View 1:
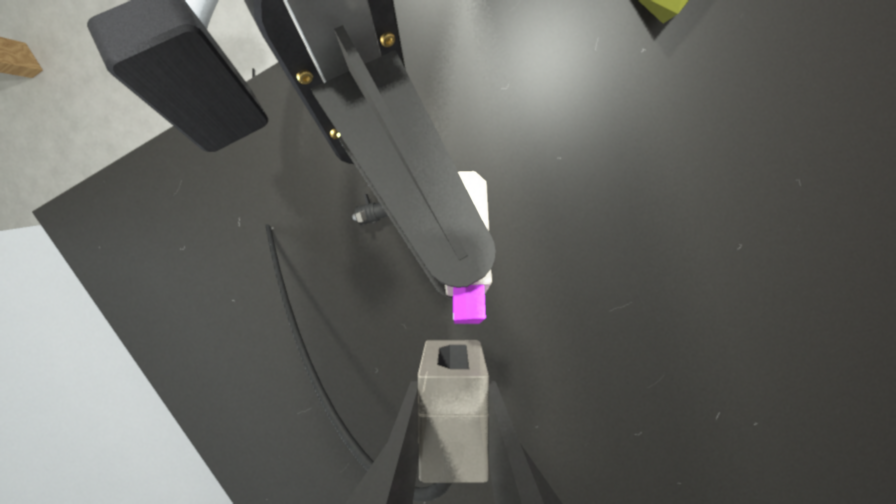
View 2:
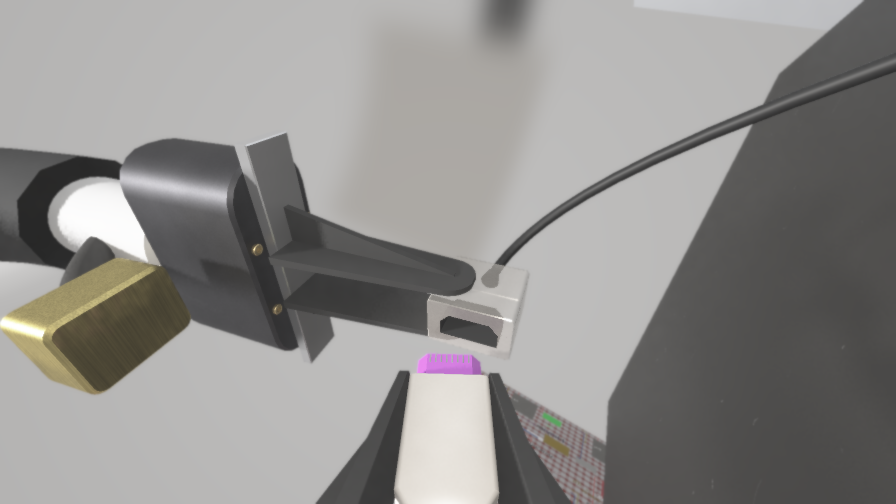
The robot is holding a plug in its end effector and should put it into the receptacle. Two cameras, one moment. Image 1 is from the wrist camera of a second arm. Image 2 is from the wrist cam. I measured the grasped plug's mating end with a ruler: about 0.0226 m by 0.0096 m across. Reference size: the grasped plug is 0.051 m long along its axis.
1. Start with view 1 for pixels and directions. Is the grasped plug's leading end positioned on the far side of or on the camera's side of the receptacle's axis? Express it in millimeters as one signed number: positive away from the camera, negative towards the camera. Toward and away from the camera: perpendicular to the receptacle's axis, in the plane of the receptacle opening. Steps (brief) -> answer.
View 1: tip at (468, 321), receptacle at (452, 355)
View 2: tip at (449, 362), receptacle at (468, 330)
Let g be the gap along the axis, d the offset away from view 1's camera, and s the offset to the right in view 1
s ≈ 5.2 mm
In view 1 it looks 10.9 mm out along the axis: 0.94 g + 0.35 d - 0.01 s = 10.9
In view 2 it looks -1.5 mm across the axis (right is positive): 0.97 d + 0.23 s = -1.5
Solving: g = 12.7 mm, d = -2.8 mm
So: -2.8
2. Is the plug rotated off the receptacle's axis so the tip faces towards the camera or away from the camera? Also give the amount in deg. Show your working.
Tip at (468, 321)
10 mm back along its center line: (467, 291)
If it were straight, that would be at (468, 292)
The difference has a component of 1.8 px away from the camera
At about 0.54 px/mm, that's 1.8 / 0.54 = 3.3 mm
Its tail end leans asin(3.3 / 10) = 19° that way, so its tip points towards the camera
So: Towards, 19 degrees
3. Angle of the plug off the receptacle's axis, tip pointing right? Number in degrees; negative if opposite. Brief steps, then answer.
Tip at (468, 321)
10 mm back along its center line: (467, 291)
If it were straight, that would be at (468, 292)
The difference has a component of 0.8 px left
At about 2.97 px/mm, that's 0.8 / 2.97 = 0.3 mm
Its tail end leans asin(0.3 / 10) = 2° that way, so its tip points right
So: +2
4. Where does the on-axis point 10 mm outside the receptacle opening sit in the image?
(452, 327)
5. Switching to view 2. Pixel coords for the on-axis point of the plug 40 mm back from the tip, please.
(446, 480)
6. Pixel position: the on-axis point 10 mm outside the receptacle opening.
(459, 349)
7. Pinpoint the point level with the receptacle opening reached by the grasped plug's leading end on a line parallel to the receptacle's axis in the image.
(460, 338)
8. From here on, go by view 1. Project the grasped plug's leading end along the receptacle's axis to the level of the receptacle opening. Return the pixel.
(468, 358)
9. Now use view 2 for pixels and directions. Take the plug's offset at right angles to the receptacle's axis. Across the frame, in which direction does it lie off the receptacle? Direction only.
left
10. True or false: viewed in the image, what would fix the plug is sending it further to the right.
True
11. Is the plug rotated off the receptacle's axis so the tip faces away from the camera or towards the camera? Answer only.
Away
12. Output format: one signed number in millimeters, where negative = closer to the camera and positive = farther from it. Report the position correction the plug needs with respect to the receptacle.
-5.7
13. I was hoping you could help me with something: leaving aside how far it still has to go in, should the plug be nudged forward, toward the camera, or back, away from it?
forward
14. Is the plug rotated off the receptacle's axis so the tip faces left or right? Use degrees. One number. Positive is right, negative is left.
-18
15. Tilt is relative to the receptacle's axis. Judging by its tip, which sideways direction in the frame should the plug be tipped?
Right
